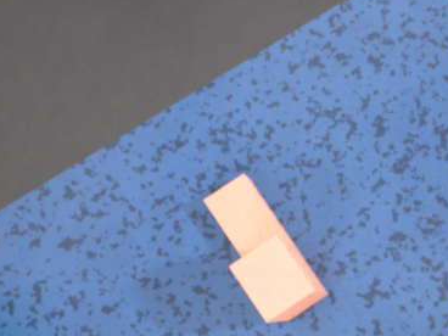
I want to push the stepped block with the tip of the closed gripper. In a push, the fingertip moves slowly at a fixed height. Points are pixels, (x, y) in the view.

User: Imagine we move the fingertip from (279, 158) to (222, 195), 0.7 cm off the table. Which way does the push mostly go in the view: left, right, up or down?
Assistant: left

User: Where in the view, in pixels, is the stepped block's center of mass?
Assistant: (274, 265)

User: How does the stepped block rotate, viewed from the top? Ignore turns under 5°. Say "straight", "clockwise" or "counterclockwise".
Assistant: counterclockwise
